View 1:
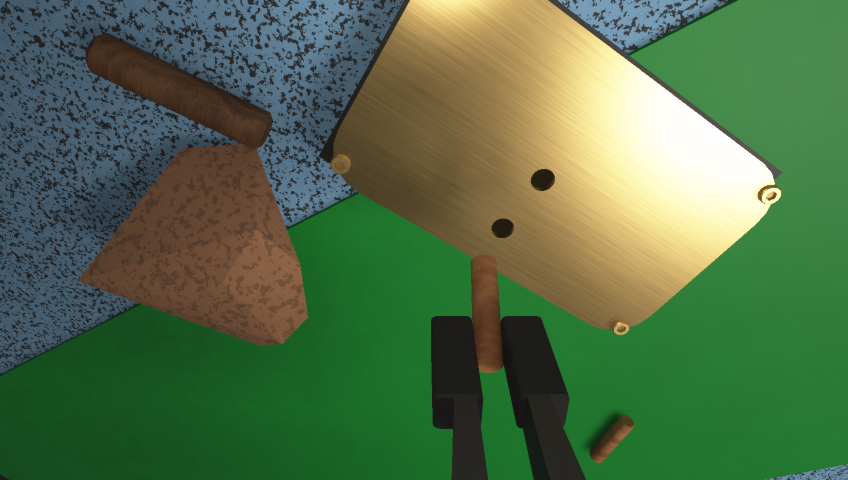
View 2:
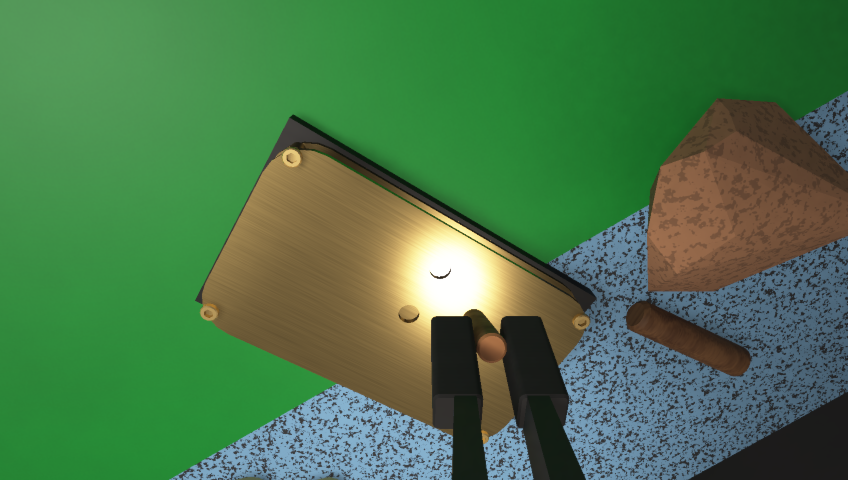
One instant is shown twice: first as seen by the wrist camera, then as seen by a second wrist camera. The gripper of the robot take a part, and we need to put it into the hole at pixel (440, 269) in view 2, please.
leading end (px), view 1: (483, 261)
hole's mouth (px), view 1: (502, 228)
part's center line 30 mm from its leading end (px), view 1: (488, 363)
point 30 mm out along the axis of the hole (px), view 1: (512, 283)
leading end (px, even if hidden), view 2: (473, 320)
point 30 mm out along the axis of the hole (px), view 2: (448, 317)
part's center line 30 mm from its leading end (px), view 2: (491, 347)
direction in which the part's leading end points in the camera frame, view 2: [-0.04, -0.06, 1.00]
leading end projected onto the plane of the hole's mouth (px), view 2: (463, 279)
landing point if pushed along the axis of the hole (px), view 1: (478, 217)
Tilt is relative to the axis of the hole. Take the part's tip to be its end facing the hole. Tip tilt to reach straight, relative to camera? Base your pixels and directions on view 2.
20° toward the camera.
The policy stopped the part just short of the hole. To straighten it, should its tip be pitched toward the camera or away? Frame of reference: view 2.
Its tip should be pitched toward the camera.
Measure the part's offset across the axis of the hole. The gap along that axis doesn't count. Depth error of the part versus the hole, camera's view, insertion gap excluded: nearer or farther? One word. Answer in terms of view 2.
farther
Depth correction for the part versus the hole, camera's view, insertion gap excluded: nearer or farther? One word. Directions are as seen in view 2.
nearer
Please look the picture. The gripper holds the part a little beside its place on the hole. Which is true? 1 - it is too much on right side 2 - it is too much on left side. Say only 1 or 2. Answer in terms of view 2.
1
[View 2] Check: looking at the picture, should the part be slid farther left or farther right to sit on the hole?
Farther left
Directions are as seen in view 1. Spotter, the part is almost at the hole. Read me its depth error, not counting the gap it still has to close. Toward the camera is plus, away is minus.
+5 mm
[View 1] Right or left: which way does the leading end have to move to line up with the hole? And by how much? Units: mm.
right, 7 mm
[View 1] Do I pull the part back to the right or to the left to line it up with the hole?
right
